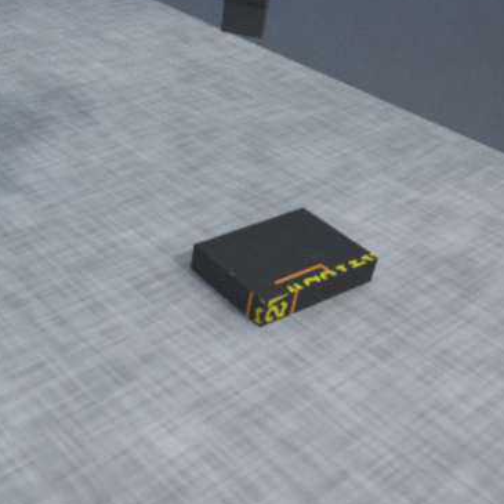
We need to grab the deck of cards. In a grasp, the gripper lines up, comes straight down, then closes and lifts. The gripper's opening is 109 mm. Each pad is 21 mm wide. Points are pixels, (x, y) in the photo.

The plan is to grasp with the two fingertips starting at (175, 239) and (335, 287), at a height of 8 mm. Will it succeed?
No.
